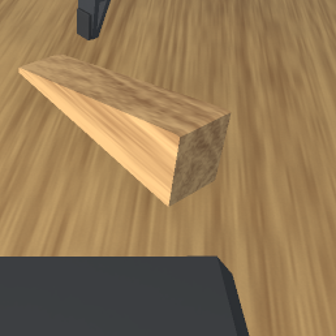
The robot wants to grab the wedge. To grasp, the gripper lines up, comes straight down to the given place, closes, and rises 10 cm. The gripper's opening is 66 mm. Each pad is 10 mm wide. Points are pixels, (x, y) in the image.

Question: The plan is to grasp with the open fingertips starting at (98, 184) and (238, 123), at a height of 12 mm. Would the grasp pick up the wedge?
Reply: Yes.
